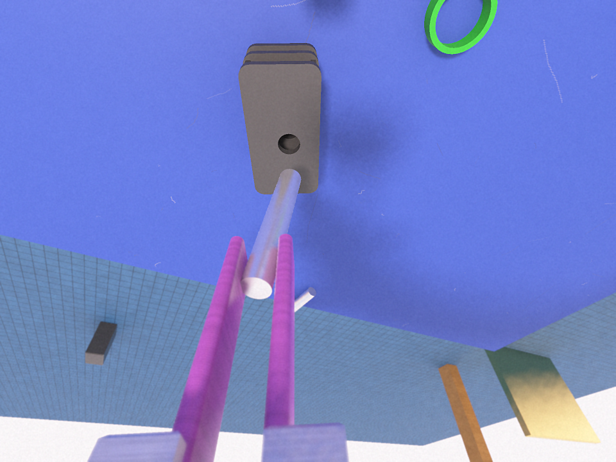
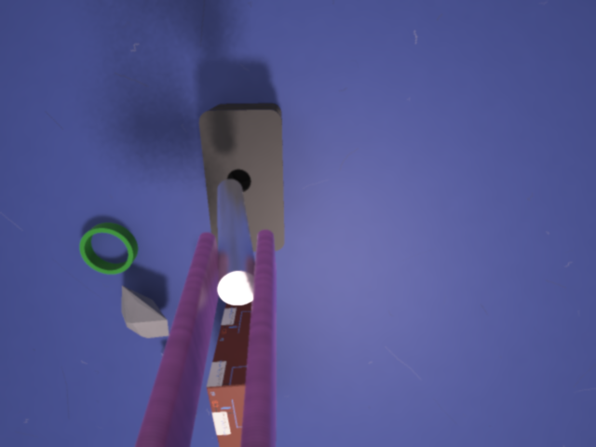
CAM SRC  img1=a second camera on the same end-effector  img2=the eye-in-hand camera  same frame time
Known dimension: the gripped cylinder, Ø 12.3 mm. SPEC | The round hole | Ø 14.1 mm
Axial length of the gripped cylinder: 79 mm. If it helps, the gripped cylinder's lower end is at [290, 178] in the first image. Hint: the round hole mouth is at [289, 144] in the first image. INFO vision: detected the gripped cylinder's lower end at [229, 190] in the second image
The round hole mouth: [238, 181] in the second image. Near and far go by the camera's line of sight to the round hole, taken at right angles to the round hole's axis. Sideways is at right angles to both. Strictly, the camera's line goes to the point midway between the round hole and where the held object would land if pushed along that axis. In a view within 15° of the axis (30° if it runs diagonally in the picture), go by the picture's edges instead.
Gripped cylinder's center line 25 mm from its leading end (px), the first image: [282, 203]
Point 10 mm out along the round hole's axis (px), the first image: [288, 152]
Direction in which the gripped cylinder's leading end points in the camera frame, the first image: [0.12, -0.64, 0.76]
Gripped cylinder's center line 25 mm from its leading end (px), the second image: [231, 212]
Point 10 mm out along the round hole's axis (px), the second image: [237, 186]
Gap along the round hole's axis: 31.5 mm
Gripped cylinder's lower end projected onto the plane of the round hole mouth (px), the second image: [237, 173]
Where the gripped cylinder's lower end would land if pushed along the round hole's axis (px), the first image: [290, 150]

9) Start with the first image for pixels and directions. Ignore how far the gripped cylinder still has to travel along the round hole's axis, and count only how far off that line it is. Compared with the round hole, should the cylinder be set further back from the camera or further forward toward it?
Further forward

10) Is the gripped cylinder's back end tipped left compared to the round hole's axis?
Yes

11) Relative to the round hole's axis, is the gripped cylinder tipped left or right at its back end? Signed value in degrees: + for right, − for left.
-9

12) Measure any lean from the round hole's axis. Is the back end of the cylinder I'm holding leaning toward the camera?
Yes.

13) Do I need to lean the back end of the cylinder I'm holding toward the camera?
No.

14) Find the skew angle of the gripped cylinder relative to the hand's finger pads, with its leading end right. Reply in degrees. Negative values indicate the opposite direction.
9

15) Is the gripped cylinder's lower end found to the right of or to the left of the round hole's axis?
Right

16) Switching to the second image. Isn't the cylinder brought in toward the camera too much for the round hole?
Yes

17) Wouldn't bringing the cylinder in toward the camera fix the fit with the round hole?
No

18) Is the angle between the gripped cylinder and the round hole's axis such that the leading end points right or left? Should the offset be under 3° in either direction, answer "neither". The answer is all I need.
Left

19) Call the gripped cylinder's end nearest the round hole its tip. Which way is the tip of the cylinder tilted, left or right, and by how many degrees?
Left, 10 degrees

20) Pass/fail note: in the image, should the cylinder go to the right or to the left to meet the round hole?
To the right

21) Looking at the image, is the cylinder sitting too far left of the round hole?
Yes
